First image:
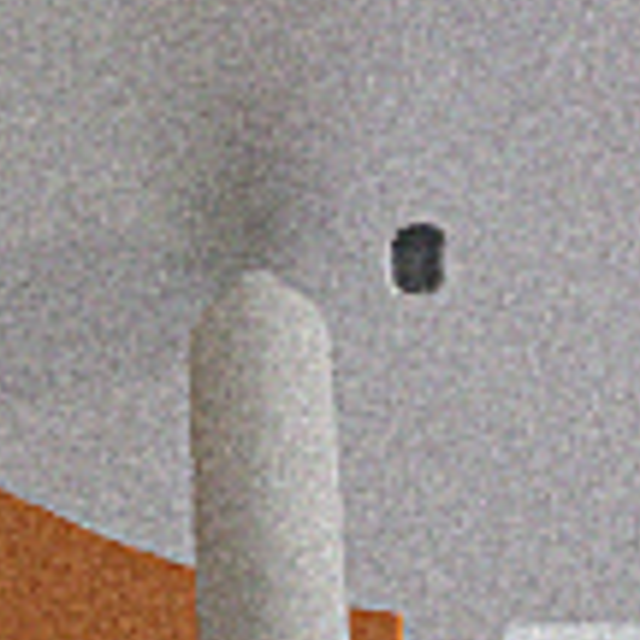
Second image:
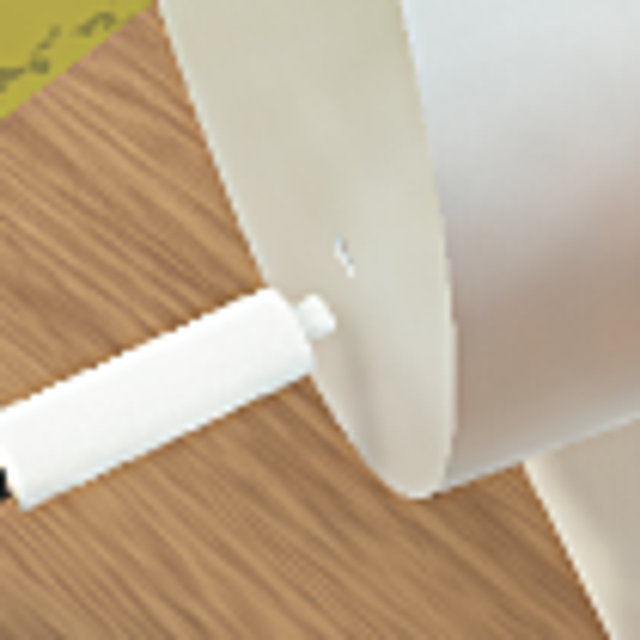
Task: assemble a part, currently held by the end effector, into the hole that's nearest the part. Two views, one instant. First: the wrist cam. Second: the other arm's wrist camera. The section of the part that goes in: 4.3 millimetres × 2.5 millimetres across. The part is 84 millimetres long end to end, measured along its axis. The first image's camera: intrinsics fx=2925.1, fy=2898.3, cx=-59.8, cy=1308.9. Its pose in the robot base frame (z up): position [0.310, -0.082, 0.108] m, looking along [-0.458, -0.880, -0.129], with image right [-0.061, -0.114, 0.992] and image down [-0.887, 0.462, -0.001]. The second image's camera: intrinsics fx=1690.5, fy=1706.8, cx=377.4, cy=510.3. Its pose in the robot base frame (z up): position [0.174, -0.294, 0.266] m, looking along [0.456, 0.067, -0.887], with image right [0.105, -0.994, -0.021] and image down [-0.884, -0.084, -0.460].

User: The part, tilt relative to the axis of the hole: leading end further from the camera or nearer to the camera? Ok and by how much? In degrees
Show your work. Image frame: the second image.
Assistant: If it were straight, the part would be seen about 81° from end-on
It's seen about 74° from end-on
Its rear end leans 81 - 74 = 7° nearer to the camera, so its leading end points further from the camera
Answer: Further, 7°
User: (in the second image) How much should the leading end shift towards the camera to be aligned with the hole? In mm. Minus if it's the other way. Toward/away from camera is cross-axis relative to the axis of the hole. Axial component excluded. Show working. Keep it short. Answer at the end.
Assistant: The second image: leading end at [325, 313], hole at [342, 252]
The first image: leading end at [255, 296], hole at [417, 260]
Let g be the gap along the axis, d the offset away from the second image's camera, and s the offset downward in the second image
s ≈ 5.7 mm
In the second image it looks 4.1 mm out along the axis: 0.98 g + 0.18 d = 4.1
In the first image it looks -10.0 mm across the axis (right is positive): -0.8 d - 0.6 s = -10.0
Solving: g = 2.7 mm, d = 8.2 mm
Answer: 8.2
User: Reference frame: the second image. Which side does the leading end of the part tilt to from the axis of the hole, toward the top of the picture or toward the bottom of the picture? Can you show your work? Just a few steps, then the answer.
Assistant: Leading end at [325, 313]
30 mm back along its center line: [89, 424]
If it were straight, that would be at [76, 399]
The difference has a component of 27.2 px toward the bottom of the picture
At about 9.12 px/mm, that's 27.2 / 9.12 = 3.0 mm
Its rear end leans asin(3.0 / 30) = 6° that way, so its leading end points toward the top of the picture
Answer: Up
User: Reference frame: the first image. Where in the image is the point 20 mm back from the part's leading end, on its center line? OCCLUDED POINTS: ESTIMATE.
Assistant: [268, 545]
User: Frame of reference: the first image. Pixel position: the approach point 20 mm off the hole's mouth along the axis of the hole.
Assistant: [423, 471]
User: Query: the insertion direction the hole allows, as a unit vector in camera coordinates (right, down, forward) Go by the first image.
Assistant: [0.07, -0.82, 0.56]
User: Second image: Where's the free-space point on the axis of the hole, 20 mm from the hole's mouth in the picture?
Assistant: [170, 311]
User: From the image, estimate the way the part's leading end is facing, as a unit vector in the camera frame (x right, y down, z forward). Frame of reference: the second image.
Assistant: [0.86, -0.44, 0.26]
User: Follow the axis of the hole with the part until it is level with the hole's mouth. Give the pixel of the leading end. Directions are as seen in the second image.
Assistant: [346, 305]
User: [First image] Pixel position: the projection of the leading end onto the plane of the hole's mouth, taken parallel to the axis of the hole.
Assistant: [255, 270]
